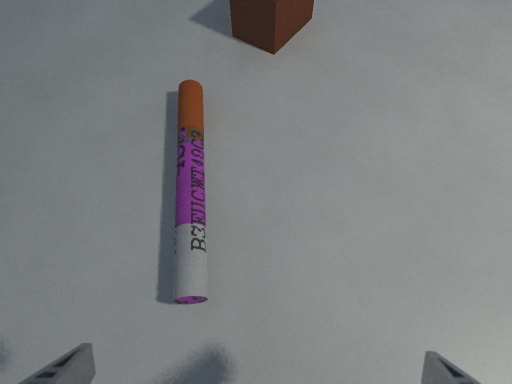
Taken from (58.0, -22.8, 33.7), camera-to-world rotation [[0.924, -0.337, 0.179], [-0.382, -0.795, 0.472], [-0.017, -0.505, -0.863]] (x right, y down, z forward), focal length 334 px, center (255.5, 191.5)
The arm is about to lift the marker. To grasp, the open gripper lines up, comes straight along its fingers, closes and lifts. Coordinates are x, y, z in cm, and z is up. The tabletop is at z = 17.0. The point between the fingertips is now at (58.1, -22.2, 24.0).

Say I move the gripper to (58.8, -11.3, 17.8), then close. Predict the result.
It's held firmly, and lifts cleanly.

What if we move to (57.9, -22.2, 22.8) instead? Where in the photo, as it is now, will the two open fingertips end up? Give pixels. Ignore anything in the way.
(105, 363) and (401, 371)

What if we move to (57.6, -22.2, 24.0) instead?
(76, 363) and (407, 371)
